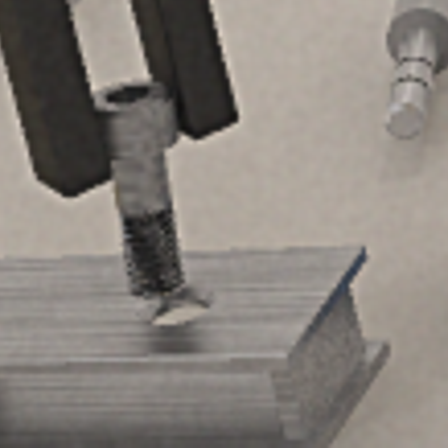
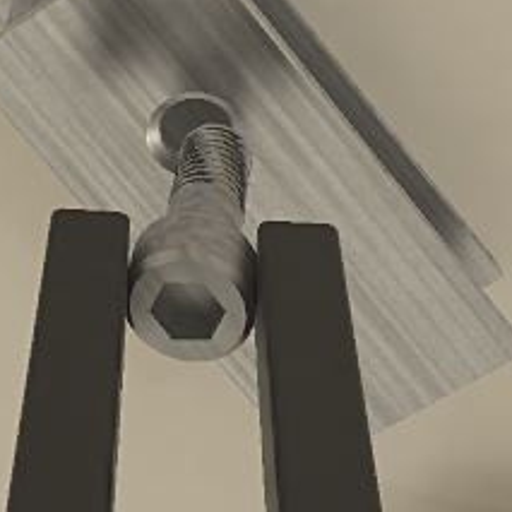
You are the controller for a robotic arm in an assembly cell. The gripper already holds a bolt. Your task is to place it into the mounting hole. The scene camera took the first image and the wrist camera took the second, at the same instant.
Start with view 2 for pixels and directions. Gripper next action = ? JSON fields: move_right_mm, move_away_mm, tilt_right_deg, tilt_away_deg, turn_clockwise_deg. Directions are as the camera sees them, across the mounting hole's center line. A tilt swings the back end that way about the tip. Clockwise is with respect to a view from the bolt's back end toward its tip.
{"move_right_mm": -2.3, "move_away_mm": 0.0, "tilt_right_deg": 6, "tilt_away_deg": 0, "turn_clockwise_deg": 0}
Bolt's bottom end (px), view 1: (157, 288)
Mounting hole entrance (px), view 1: (177, 305)
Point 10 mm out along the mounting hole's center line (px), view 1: (160, 240)
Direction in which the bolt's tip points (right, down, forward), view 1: [0.13, 0.97, 0.20]
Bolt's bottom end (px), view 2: (216, 153)
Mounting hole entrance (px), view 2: (195, 135)
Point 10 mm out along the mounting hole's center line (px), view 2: (195, 184)
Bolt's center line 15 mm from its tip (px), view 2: (202, 230)
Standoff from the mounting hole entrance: 0.004 m
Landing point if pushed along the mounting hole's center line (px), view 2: (215, 136)
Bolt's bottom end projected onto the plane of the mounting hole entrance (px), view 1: (163, 312)
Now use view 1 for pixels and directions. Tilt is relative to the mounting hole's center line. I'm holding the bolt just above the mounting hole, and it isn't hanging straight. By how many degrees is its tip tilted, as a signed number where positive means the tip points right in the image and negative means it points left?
-6°
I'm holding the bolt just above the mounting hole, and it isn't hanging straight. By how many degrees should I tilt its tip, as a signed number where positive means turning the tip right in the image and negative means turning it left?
6°
